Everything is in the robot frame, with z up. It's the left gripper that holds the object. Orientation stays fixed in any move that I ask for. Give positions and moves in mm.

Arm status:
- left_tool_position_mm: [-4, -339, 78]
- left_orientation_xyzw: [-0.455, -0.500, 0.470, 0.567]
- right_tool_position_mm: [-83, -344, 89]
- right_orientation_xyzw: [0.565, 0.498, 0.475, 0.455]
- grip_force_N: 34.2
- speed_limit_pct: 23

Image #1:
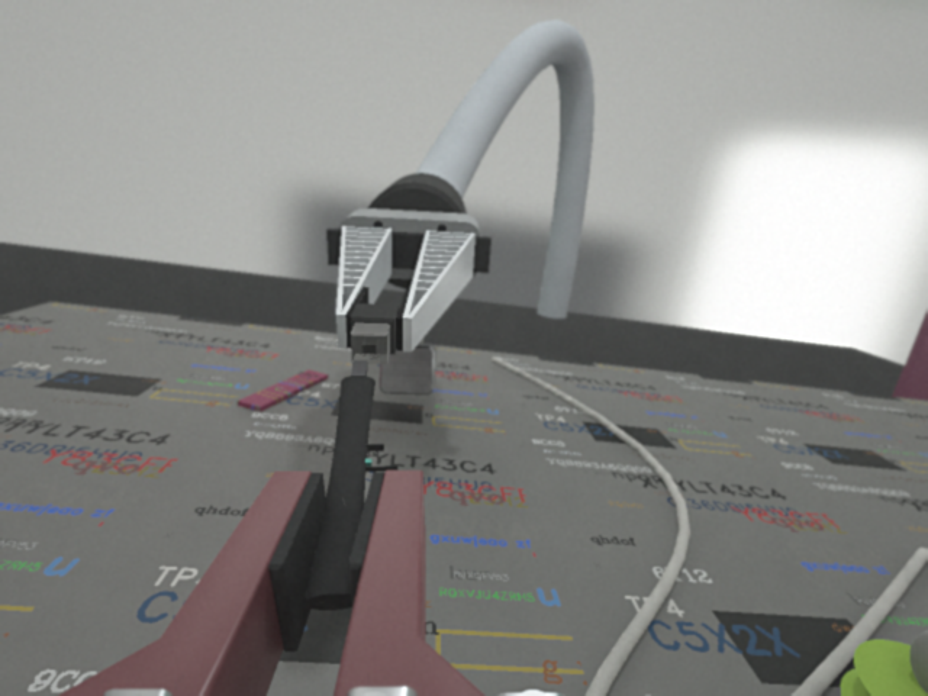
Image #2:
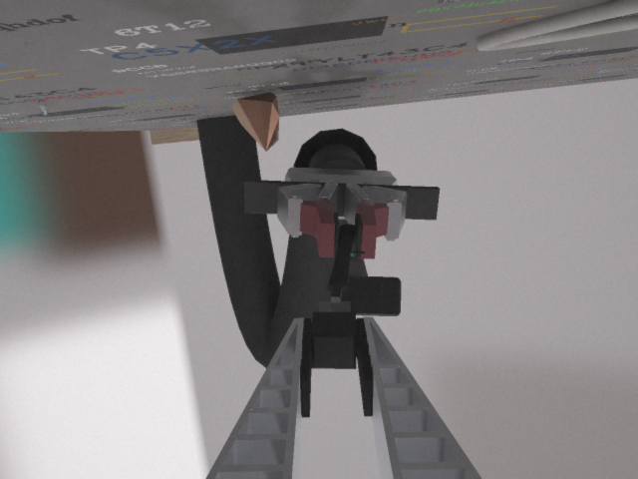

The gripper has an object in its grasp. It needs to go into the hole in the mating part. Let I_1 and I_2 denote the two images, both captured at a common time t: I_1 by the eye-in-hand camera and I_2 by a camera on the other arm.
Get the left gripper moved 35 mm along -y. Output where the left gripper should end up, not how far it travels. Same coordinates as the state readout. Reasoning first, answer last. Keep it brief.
Now at [-4, -339, 78]
Move by [0, -35, 0]
x: -4 + 0 = -4
y: -339 - 35 = -374
z: 78 + 0 = 78
Answer: [-4, -374, 78]
